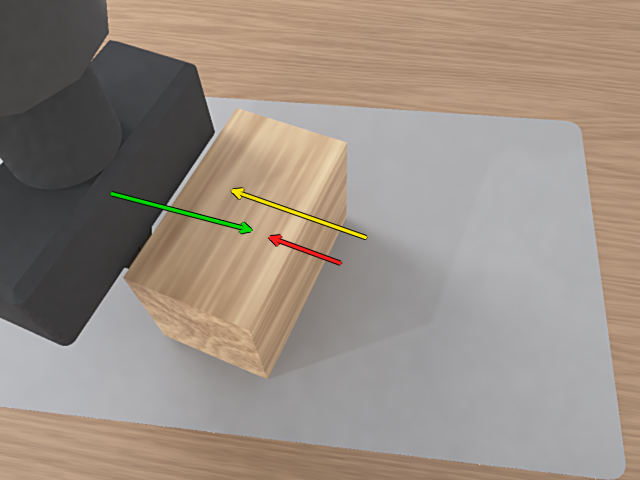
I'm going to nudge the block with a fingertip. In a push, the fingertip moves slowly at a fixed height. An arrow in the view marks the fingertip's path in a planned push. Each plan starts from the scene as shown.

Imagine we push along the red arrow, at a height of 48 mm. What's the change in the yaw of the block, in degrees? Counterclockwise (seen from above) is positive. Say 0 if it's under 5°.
0

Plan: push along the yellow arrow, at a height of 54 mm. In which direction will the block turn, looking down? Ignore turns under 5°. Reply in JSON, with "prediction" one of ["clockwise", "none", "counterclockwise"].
{"prediction": "counterclockwise"}
